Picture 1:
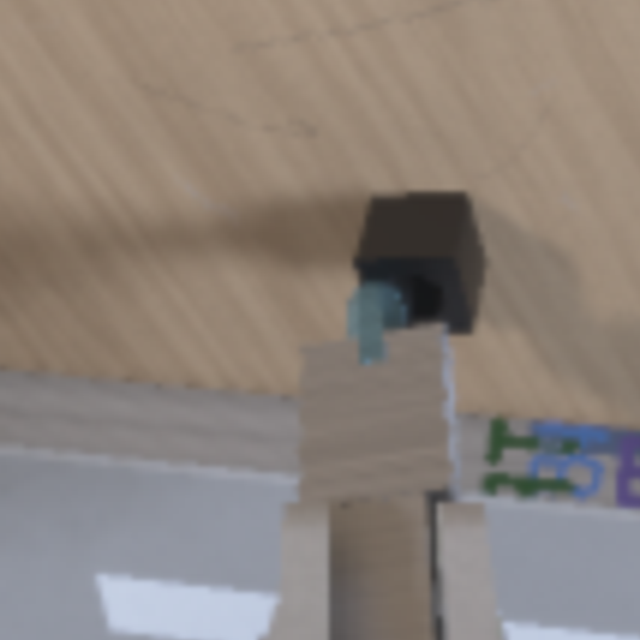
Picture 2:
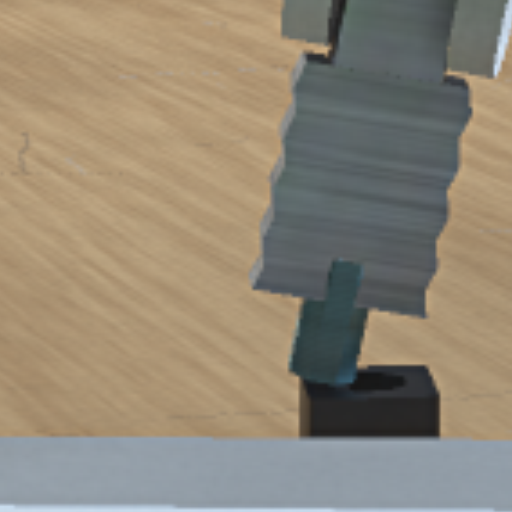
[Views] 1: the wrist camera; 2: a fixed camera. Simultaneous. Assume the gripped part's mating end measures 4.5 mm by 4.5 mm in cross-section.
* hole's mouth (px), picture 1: (414, 297)
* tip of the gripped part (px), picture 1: (374, 302)
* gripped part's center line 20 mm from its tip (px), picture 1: (380, 498)
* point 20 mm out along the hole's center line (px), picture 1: (370, 494)
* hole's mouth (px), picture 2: (368, 381)
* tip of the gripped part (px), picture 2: (319, 375)
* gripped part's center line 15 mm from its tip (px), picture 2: (364, 165)
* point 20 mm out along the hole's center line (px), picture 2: (368, 96)
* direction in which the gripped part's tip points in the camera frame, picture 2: [-0.15, 0.94, 0.30]
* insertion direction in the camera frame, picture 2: [0.06, 0.96, 0.27]
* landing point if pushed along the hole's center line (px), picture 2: (319, 383)
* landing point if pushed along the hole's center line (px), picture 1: (376, 297)
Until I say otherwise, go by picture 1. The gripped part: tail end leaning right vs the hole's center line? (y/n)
yes
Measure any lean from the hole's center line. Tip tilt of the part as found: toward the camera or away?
As found, the tip is tilted 3.7° away from the camera.
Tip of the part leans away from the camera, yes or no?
Yes
